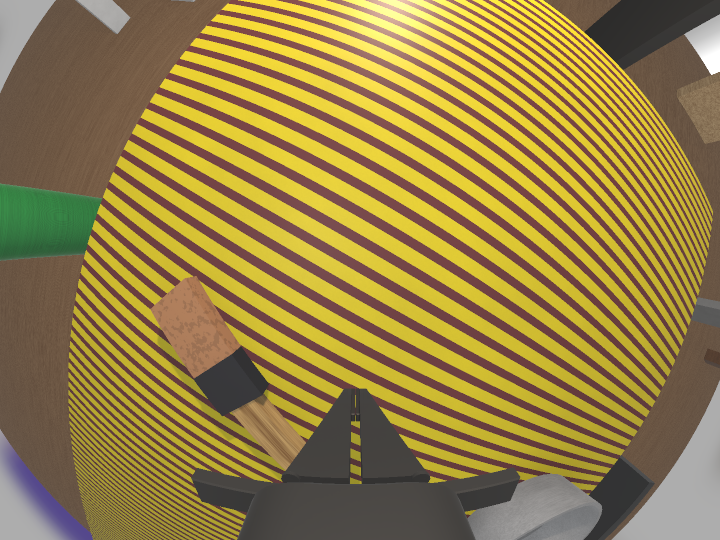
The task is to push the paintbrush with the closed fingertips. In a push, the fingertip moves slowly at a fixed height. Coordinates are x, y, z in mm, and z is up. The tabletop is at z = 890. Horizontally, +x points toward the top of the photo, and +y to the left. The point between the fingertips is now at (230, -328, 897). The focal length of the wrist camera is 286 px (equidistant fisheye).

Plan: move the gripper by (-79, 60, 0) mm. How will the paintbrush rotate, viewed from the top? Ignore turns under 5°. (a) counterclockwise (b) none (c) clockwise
c

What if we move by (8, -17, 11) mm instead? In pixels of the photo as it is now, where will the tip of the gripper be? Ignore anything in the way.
(390, 386)
